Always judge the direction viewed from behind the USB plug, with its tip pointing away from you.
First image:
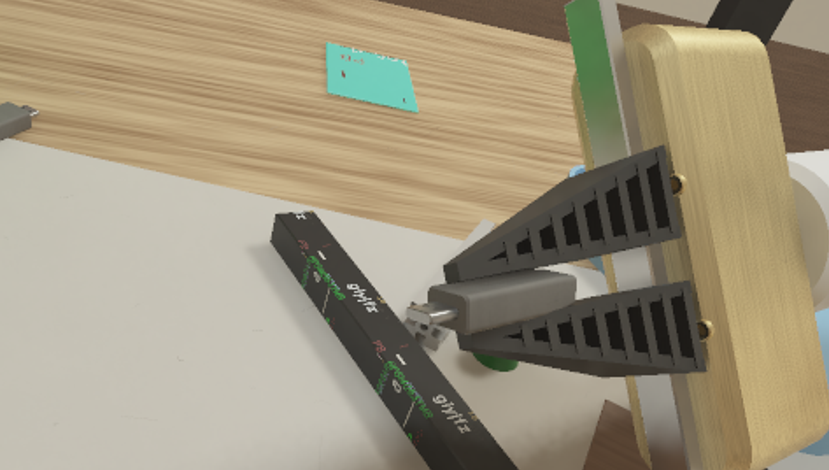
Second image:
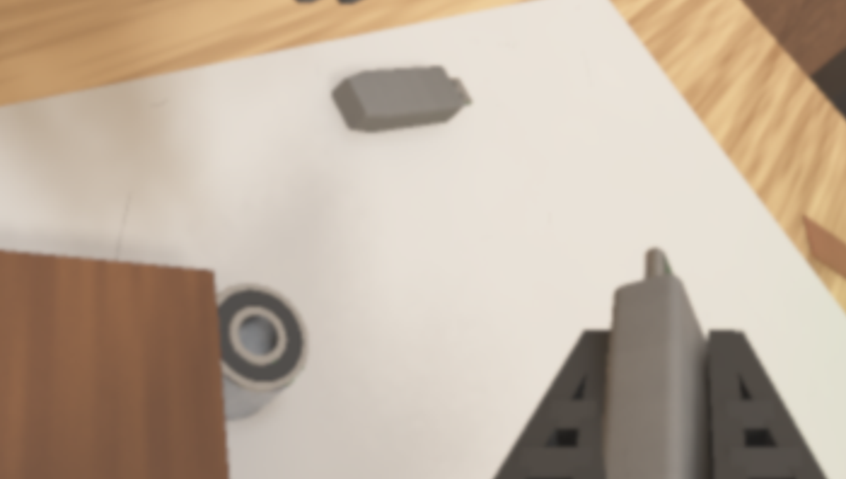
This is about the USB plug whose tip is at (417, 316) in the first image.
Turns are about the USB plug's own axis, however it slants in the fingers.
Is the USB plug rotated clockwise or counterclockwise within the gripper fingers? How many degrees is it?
18° counterclockwise

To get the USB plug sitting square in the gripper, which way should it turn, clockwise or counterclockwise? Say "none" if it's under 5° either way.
clockwise

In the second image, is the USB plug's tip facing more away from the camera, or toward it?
away
